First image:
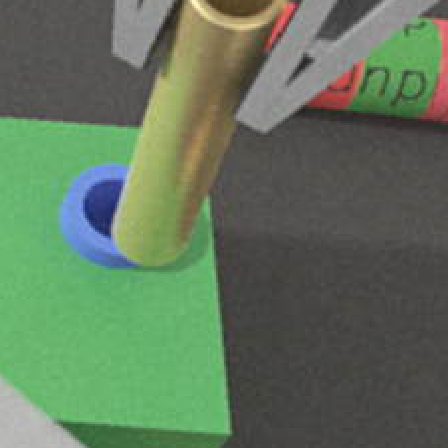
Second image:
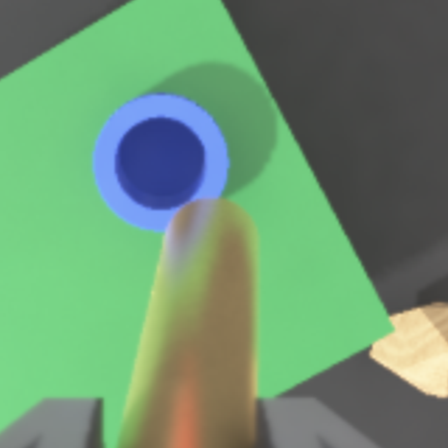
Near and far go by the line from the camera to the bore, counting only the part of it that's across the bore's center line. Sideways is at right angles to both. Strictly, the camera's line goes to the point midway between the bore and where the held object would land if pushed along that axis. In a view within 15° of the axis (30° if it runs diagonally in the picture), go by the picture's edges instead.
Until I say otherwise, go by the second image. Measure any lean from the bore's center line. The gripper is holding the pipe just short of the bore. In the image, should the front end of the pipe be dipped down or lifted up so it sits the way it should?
down

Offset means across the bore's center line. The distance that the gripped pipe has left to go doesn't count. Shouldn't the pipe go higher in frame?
Yes

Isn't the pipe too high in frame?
No

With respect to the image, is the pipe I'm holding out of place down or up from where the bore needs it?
down

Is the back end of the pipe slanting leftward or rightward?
It slants leftward.

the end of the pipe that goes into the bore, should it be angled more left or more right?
left

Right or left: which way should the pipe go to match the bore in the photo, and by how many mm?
Left, 6.9 mm

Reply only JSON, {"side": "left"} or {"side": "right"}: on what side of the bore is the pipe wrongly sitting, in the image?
{"side": "right"}

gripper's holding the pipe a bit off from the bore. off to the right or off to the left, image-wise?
to the right
